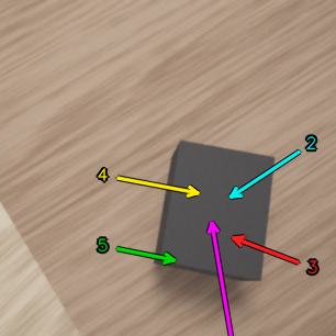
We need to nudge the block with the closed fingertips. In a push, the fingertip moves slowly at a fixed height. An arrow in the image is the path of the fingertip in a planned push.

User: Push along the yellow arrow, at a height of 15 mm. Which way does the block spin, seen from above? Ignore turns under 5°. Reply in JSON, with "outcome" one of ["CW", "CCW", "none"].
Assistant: {"outcome": "CW"}
